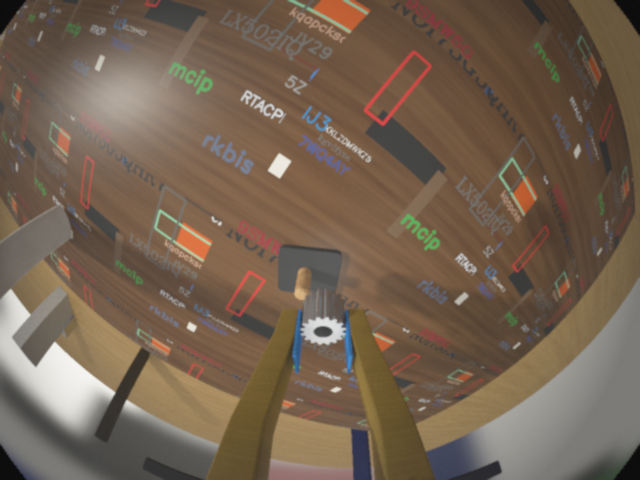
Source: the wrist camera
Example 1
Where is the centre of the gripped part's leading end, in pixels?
[323, 303]
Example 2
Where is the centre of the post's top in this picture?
[301, 295]
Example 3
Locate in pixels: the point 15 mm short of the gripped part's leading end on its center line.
[323, 322]
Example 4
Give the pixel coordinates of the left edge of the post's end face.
[296, 295]
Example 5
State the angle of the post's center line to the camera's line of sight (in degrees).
41
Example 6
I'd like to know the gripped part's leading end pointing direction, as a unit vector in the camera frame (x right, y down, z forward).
[0.02, -0.50, 0.87]
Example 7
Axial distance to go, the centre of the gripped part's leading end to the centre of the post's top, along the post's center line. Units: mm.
10.7 mm
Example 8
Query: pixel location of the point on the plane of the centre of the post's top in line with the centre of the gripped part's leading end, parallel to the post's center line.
[323, 292]
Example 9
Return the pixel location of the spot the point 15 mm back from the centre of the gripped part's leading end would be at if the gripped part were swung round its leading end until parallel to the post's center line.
[323, 321]
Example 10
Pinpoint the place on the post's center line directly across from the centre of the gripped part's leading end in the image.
[300, 306]
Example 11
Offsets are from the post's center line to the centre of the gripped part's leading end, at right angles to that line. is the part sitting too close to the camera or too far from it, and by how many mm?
too close to the camera, 4.5 mm
